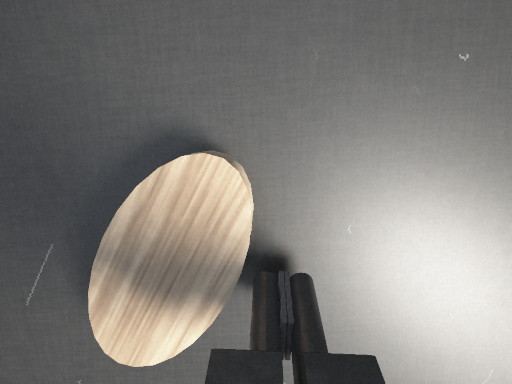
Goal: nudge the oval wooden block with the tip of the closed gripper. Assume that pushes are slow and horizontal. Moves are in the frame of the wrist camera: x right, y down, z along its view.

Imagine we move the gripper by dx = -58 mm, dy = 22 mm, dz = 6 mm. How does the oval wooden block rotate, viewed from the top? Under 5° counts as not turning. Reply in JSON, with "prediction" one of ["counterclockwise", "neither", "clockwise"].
{"prediction": "clockwise"}
